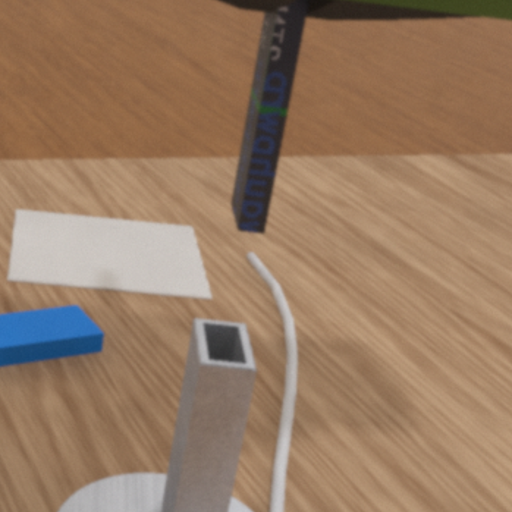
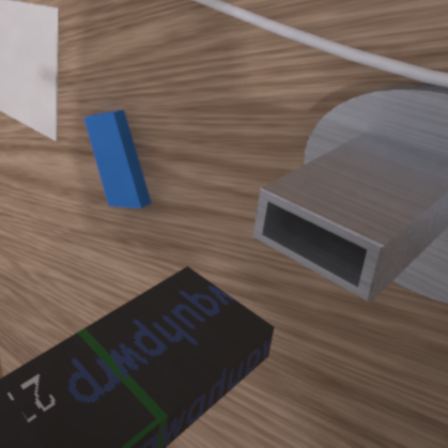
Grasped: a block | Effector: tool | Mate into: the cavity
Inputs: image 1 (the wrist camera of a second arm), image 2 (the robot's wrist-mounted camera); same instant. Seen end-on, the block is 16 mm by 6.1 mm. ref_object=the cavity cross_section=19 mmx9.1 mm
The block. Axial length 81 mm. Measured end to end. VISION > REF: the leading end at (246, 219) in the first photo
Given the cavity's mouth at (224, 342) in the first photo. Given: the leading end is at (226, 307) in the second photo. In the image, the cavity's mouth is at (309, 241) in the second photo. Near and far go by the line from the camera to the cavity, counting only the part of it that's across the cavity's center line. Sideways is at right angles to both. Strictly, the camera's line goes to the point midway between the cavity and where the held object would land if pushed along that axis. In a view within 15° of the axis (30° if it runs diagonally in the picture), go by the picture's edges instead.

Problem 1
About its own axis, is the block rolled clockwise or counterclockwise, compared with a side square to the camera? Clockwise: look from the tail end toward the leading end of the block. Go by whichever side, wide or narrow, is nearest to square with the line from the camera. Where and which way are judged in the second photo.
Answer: counterclockwise
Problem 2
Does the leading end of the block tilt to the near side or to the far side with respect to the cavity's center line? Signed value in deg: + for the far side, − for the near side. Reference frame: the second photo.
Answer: 0
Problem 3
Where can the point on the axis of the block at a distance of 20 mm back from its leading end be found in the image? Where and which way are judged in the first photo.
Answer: (262, 136)
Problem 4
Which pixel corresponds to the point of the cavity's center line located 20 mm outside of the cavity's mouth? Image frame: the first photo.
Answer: (237, 268)
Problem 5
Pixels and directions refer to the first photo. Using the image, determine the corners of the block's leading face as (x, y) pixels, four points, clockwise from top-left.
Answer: (230, 205), (256, 208), (264, 234), (237, 231)
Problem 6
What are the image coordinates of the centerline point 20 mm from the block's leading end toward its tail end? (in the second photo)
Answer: (153, 360)
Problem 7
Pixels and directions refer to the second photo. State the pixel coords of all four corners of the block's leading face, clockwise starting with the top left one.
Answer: (188, 265), (275, 326), (269, 355), (185, 291)
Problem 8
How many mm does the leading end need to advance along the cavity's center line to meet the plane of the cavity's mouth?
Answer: 33 mm
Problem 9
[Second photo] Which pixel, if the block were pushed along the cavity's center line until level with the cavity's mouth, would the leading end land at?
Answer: (313, 244)
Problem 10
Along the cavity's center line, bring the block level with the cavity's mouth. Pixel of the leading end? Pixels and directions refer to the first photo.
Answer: (223, 344)
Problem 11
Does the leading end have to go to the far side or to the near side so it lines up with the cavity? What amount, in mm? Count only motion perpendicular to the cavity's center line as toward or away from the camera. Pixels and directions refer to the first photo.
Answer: 1 mm to the far side
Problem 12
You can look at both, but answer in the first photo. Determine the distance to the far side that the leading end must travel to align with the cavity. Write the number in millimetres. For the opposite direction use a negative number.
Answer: 1
